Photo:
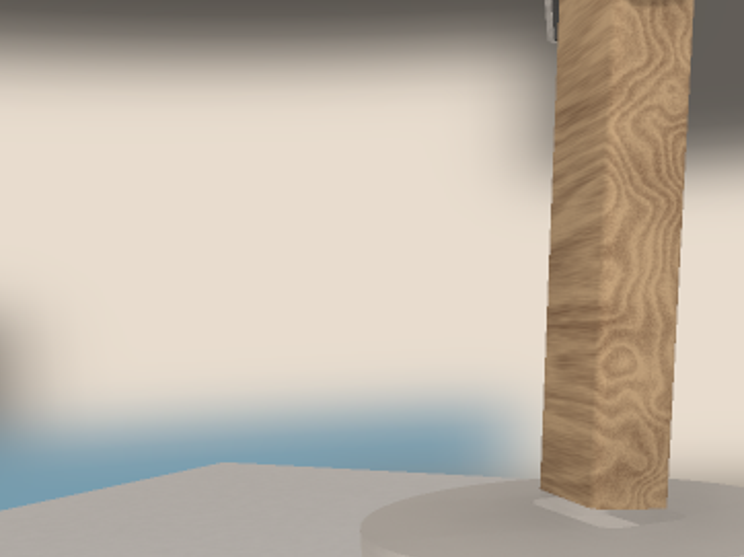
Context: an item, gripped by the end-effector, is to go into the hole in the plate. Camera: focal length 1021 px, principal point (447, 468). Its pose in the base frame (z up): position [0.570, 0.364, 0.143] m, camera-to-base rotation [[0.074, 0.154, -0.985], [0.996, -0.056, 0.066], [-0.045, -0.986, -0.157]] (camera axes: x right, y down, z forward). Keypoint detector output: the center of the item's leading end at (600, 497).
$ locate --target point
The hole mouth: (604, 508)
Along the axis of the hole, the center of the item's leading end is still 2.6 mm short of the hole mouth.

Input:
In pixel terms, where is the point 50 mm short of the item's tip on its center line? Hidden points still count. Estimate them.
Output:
(608, 306)

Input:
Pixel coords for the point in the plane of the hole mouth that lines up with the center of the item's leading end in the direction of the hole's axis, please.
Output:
(600, 507)

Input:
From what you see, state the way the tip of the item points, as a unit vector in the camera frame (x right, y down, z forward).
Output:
[-0.03, 0.99, 0.11]

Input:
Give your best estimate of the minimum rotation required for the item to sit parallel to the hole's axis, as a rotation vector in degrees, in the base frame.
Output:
[5, 3, 0]

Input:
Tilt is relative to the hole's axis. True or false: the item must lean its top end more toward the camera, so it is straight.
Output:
True

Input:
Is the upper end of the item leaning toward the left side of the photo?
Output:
No

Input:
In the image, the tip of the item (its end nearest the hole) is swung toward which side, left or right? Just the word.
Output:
left

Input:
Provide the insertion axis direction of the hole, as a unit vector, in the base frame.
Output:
[0.00, 0.00, -1.00]

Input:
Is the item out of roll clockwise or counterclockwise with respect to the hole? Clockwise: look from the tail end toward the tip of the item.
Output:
clockwise

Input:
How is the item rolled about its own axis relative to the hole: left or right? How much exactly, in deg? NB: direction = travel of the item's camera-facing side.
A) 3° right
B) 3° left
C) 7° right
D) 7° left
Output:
D

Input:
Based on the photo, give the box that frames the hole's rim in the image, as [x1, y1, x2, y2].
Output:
[524, 490, 694, 530]

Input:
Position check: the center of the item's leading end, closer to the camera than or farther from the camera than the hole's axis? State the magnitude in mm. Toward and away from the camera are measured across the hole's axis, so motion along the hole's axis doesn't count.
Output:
Unclear from this view: probably between 5.0 mm closer and 7.0 mm farther. A closer look or another angle would help.
